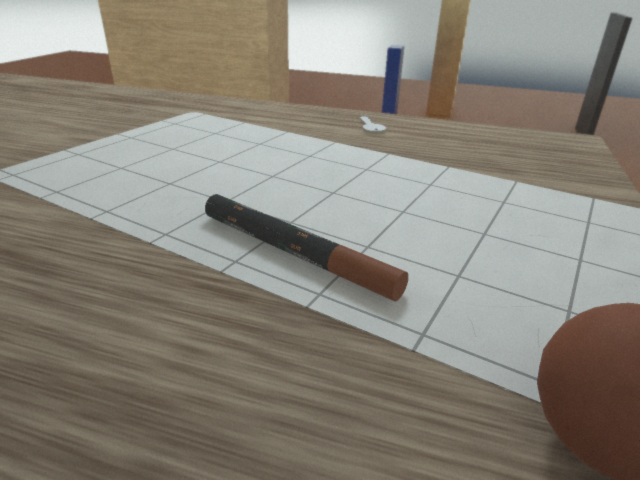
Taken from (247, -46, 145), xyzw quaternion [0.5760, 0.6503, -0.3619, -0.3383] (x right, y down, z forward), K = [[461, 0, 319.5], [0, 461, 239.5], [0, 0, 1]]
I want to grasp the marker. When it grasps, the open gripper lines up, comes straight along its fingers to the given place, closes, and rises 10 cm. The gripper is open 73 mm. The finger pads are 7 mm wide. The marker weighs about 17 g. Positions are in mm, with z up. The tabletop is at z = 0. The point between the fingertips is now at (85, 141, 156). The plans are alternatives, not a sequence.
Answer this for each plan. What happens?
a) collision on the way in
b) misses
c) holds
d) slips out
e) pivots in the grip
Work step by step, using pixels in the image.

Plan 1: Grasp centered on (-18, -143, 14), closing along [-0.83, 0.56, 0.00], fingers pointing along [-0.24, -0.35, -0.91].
Open fingertips: (164, 216) and (253, 181)
Their height above the table: 14 mm
Way in: clear.
The fingers overlap it by 4 mm from their tips.
They meet a corner or a slope.
That's too steep for friction to hold.
Answer: d

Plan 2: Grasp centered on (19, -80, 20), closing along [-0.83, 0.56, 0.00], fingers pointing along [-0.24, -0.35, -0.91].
Open fingertips: (250, 248) and (338, 203)
Their height above the table: 20 mm
Way in: clear.
Between the pads: nothing. They close 2 mm short of it.
Answer: b

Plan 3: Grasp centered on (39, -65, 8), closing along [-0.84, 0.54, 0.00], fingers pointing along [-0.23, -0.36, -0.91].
Open fingertips: (273, 294) and (359, 237)
Their height above the table: 8 mm
Way in: clear.
The fingers overlap it by 11 mm from their tips.
Width at the pads: 15 mm
Once gripped, the pads press on it about 5° from head-on.
Weight: about 17 g
Center of mass: (295, 240)
The pads can hold that.
Answer: c

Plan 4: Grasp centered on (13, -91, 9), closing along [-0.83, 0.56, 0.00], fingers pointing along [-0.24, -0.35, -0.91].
Open fingertips: (235, 258) and (322, 212)
Their height above the table: 9 mm
Way in: clear.
The fingers overlap it by 9 mm from their tips.
Width at the pads: 15 mm
Once gripped, the pads press on it about 5° from head-on.
Weight: about 17 g
Center of mass: (295, 240)
The pads can hold that.
Answer: c

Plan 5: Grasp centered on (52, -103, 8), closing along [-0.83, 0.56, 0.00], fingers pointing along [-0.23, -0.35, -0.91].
Open fingertips: (188, 303) and (293, 243)
Their height above the table: 8 mm
Way in: a finger hits the marker at (306, 233).
Answer: a

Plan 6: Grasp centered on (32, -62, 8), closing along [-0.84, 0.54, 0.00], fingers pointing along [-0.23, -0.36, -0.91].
Open fingertips: (283, 285) and (365, 231)
Their height above the table: 8 mm
Way in: clear.
The fingers overlap it by 10 mm from their tips.
Width at the pads: 15 mm
Once gripped, the pads press on it head-on.
Weight: about 17 g
Center of mass: (295, 240)
The pads can hold that.
Answer: c
